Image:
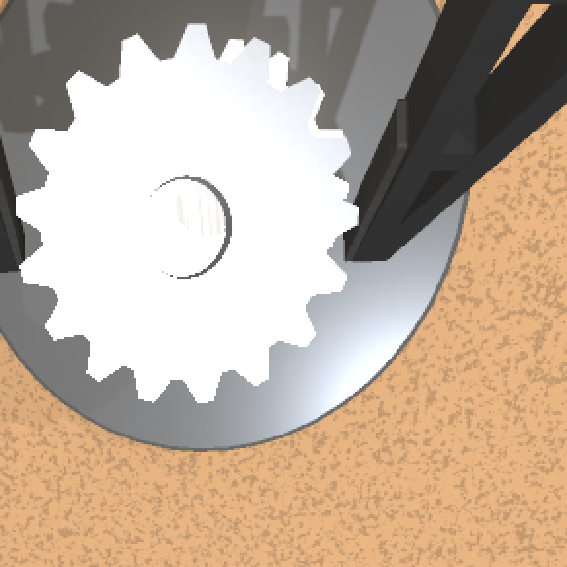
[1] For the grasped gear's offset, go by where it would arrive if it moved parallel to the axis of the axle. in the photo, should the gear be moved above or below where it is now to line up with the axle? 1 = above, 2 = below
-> 1

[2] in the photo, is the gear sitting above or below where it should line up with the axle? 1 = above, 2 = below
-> 2

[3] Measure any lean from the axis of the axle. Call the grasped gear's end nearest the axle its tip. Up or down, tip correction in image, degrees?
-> Up 5°

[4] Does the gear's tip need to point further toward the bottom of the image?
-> No

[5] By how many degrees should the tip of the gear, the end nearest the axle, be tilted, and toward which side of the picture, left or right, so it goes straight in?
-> 8° to the right

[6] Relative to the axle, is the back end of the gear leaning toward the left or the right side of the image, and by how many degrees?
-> Toward the right side, 8 degrees

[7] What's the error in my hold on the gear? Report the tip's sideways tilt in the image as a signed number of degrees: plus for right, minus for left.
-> -8°

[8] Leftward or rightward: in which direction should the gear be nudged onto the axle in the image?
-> Rightward
